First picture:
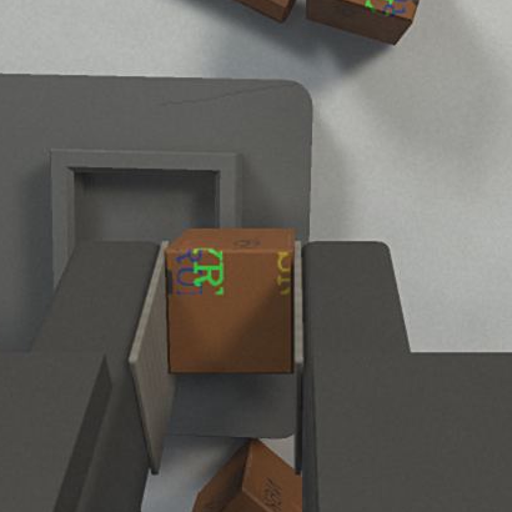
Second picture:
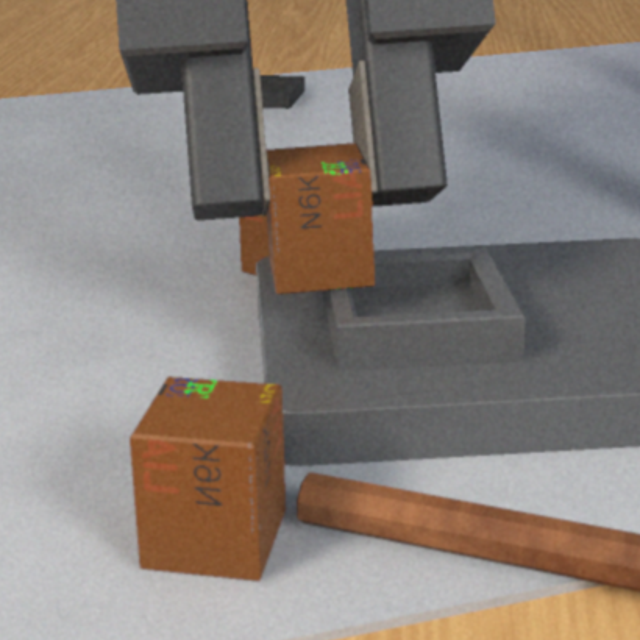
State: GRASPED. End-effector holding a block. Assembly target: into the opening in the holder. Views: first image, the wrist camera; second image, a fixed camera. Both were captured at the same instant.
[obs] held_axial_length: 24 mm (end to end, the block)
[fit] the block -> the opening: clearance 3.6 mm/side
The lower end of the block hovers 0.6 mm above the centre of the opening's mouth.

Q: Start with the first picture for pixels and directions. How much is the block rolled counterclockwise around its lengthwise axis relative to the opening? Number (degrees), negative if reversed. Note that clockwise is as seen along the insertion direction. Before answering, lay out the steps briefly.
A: Across its leading end, its midline runs from (192, 279) to (291, 279)
Matched to the opening, that would run from (192, 278) to (291, 280)
So it's rolled about 1° counterclockwise
Final answer: 1
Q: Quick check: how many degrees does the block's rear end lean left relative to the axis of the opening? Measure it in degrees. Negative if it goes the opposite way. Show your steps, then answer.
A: Leading end at (242, 279)
20 mm back along its center line: (232, 306)
If it were straight, that would be at (228, 303)
The difference has a component of 3.3 px right
At about 6.44 px/mm, that's 3.3 / 6.44 = 0.5 mm
Its rear end leans asin(0.5 / 20) = 1° that way, so its leading end points left
Final answer: -1
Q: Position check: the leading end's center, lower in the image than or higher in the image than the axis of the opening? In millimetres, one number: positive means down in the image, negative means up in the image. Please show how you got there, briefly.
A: Leading end at (242, 279), opening at (143, 245)
Gap along the axis ≈ 0.6 mm
Pushed straight in, it lands at (242, 278)
Its miss has a component of 33.0 px down in the image
Scale that way ≈ 5.31 px/mm
Offset = 33.0 / 5.31 = 6.2 mm
Final answer: 6.2
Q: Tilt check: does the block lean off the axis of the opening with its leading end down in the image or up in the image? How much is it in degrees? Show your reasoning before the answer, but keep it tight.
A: Leading end at (242, 279)
20 mm back along its center line: (232, 306)
If it were straight, that would be at (228, 303)
The difference has a component of 3.2 px down in the image
At about 6.33 px/mm, that's 3.2 / 6.33 = 0.5 mm
Its rear end leans asin(0.5 / 20) = 1° that way, so its leading end points up in the image
Final answer: Up, 1 degree
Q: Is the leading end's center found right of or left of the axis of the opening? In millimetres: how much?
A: Right, 18.4 mm
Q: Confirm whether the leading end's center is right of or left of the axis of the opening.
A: Right
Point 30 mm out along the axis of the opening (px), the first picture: (89, 274)
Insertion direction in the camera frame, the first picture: [0.03, -0.12, 0.99]
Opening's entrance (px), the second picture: (417, 283)
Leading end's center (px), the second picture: (320, 273)
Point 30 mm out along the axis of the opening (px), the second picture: (418, 136)
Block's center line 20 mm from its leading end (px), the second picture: (315, 178)
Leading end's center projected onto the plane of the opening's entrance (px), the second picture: (320, 276)
